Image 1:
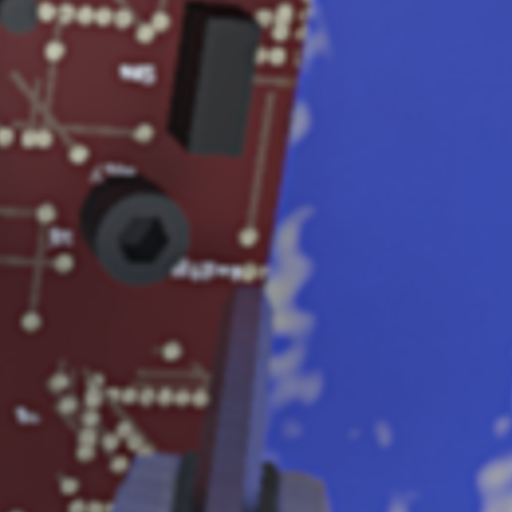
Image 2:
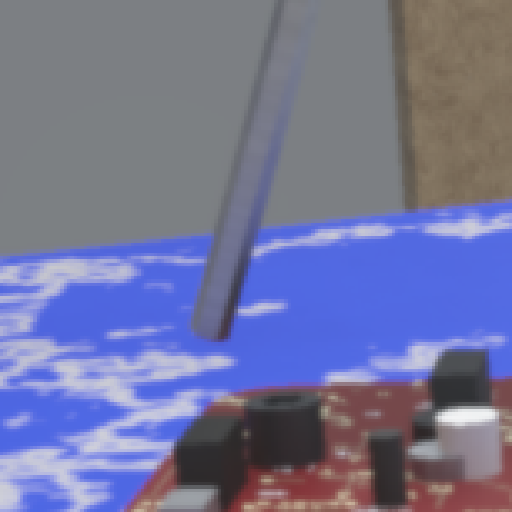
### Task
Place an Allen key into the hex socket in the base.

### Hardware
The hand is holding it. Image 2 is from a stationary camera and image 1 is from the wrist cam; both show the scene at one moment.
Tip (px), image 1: [248, 306]
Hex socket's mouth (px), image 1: [143, 240]
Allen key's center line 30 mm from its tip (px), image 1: [231, 447]
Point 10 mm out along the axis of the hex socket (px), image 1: [179, 282]
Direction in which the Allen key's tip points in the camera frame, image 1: [0.03, -0.26, 0.97]
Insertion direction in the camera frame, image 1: [-0.30, -0.30, 0.91]
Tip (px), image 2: [208, 336]
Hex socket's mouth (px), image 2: [282, 399]
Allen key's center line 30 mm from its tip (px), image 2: [290, 33]
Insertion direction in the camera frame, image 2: [0.09, 0.98, 0.18]
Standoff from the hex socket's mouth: 6 mm
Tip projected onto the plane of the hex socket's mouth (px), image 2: [213, 395]
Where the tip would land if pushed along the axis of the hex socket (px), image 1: [225, 281]
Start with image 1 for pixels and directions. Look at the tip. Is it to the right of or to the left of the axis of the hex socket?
Right
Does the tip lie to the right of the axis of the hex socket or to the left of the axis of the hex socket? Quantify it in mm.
Right, 7 mm
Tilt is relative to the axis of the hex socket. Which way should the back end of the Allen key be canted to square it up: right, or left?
It should be canted right.
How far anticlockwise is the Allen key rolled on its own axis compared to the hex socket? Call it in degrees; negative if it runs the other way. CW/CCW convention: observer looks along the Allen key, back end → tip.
+1.4
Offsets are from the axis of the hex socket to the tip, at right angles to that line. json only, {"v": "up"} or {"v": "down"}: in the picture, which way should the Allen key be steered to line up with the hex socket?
{"v": "up"}
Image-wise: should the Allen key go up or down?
Up
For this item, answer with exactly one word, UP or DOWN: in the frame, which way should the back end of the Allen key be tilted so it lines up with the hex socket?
DOWN
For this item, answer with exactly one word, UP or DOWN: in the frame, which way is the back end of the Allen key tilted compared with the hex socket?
UP
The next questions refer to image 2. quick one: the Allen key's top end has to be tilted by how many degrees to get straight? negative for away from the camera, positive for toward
-4.3°
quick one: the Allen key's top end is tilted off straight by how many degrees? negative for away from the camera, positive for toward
+4.3°
